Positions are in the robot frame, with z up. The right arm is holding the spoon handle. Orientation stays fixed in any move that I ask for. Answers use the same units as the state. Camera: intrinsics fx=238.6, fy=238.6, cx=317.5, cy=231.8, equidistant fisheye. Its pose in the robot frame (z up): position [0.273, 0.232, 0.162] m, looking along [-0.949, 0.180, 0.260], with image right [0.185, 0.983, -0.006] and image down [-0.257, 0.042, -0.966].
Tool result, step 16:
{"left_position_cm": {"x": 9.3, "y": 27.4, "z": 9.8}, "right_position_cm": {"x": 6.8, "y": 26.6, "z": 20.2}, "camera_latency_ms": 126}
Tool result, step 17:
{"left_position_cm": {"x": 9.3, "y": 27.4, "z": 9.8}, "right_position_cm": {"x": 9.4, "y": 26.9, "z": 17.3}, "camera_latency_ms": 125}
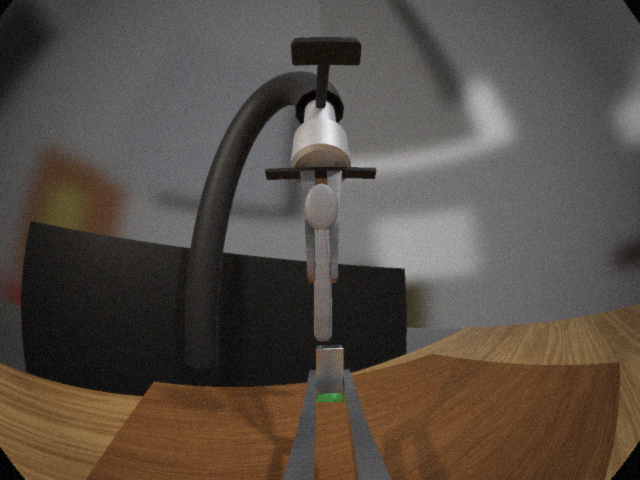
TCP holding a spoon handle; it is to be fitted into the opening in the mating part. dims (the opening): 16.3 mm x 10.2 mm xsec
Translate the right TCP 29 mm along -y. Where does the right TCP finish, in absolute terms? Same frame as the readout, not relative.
{"x": 9.4, "y": 24.0, "z": 17.3}
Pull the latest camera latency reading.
125 ms
